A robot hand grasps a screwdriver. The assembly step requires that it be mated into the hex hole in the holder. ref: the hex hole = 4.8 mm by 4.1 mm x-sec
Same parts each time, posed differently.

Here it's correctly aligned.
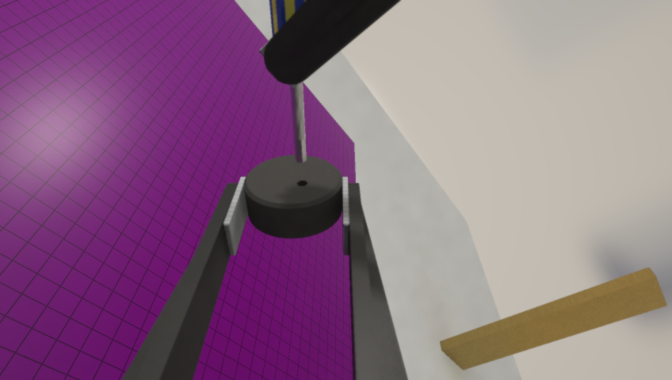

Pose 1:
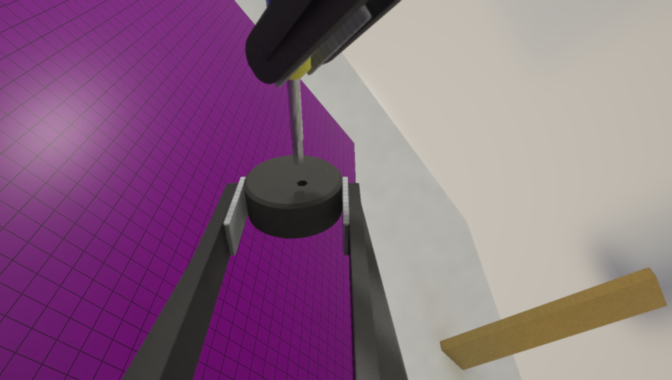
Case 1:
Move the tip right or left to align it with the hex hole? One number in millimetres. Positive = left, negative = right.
-0.9
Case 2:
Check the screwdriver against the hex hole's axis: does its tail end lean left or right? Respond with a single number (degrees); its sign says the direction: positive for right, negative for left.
0
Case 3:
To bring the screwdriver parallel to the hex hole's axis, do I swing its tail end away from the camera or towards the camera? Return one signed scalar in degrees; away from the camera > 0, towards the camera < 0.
0

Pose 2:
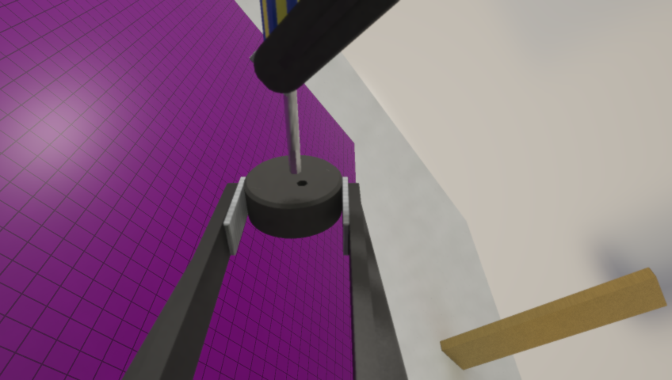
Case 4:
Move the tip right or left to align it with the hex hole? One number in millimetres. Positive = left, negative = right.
-2.3
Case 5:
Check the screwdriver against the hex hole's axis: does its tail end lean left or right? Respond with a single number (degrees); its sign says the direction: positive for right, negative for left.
0
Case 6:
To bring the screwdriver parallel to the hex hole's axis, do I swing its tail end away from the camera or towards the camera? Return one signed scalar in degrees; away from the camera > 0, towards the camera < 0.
0

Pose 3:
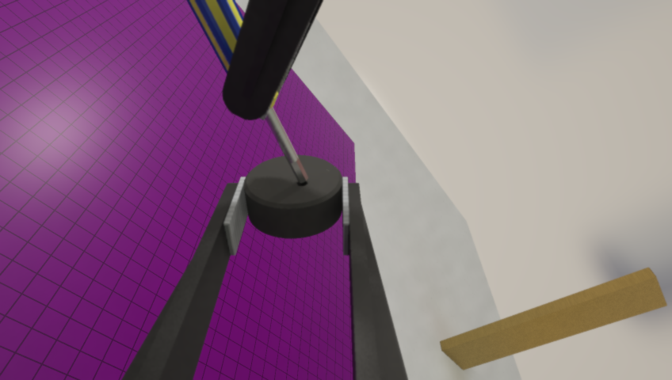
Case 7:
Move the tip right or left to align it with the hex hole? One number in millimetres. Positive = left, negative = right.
0.7
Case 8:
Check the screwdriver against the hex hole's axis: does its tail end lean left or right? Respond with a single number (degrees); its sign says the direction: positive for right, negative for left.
-21
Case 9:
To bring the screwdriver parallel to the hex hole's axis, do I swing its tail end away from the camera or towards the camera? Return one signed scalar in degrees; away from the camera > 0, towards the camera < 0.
-3
